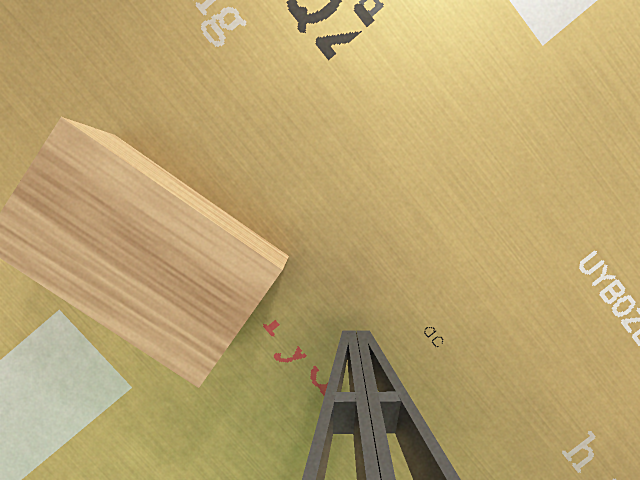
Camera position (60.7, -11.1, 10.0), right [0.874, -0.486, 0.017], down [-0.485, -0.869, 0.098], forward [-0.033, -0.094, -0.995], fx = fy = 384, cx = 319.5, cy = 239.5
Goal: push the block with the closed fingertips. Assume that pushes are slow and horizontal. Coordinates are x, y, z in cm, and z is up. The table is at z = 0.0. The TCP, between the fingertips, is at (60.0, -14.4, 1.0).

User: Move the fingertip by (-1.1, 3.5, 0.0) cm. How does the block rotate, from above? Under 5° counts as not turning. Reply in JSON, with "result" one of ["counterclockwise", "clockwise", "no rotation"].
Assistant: {"result": "counterclockwise"}

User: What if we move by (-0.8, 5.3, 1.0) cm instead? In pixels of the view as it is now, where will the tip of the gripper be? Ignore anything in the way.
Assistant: (201, 154)
